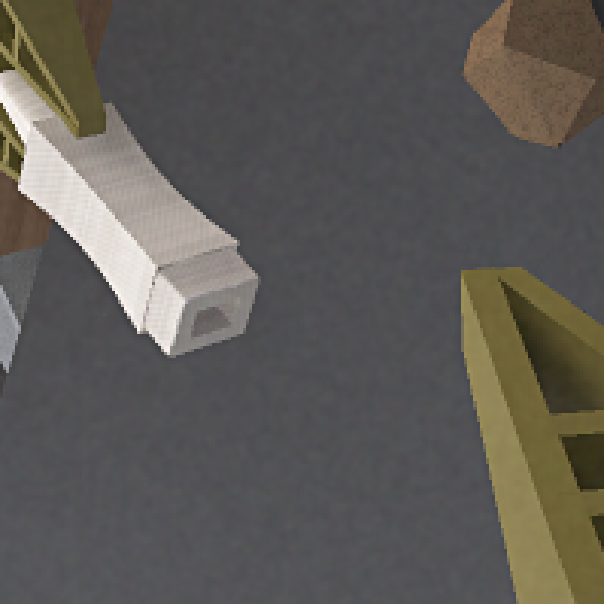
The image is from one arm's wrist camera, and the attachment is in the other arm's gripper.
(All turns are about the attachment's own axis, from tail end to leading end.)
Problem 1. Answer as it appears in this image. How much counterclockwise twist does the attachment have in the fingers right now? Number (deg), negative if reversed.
-5
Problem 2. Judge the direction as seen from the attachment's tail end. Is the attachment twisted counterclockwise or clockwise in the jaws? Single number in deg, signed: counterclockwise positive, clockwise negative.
5
